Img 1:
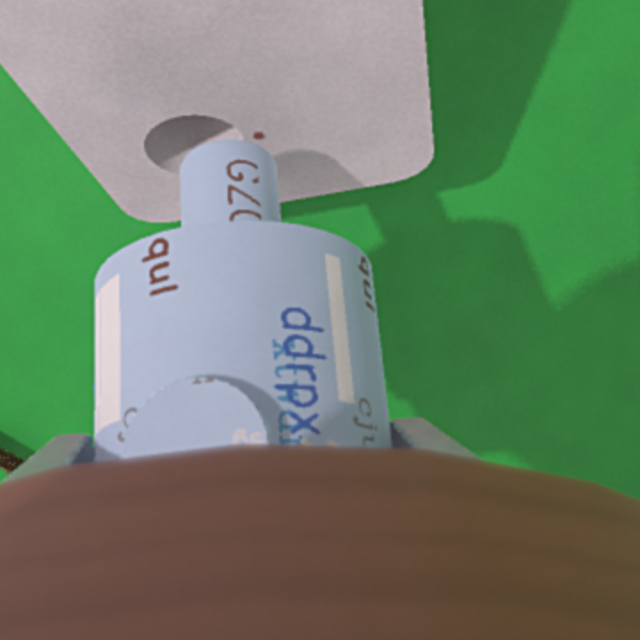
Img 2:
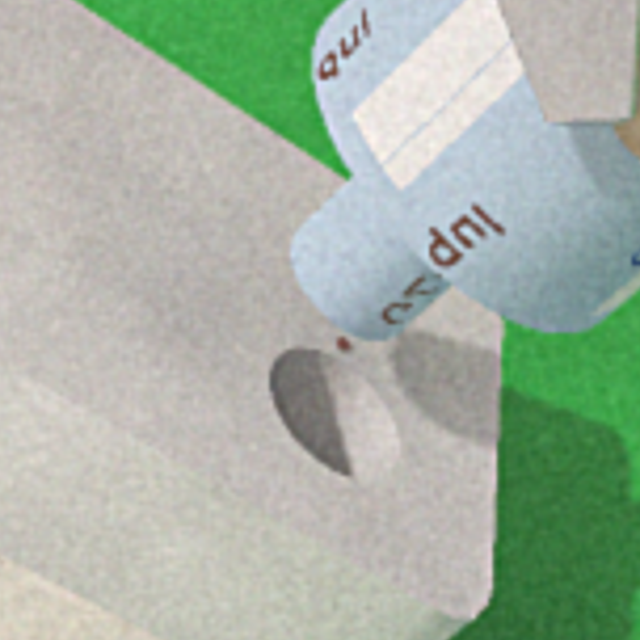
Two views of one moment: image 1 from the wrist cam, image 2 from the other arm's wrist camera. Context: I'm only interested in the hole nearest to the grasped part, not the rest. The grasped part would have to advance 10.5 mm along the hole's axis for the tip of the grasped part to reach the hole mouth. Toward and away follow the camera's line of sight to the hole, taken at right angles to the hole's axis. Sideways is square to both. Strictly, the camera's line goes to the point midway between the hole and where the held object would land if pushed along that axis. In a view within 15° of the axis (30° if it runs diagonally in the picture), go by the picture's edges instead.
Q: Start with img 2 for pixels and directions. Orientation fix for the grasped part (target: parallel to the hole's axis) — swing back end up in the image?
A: yes
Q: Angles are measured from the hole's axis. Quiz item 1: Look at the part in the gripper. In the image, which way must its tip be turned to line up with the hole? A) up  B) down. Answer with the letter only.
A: B
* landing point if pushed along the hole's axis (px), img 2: (292, 338)
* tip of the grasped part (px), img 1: (228, 166)
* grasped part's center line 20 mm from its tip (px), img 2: (457, 180)
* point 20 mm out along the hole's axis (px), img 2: (440, 312)
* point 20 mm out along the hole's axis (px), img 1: (197, 241)
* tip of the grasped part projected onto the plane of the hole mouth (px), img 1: (226, 115)
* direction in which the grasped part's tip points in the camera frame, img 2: [-0.66, 0.50, 0.56]
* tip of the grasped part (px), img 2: (345, 285)
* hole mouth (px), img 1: (195, 147)
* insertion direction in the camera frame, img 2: [-0.63, 0.51, 0.58]
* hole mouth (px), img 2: (335, 413)
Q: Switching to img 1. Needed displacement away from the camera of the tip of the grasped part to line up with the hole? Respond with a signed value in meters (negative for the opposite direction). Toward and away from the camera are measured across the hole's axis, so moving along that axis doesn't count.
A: 0.0091
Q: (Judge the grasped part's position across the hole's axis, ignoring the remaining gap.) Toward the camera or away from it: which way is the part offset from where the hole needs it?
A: Toward
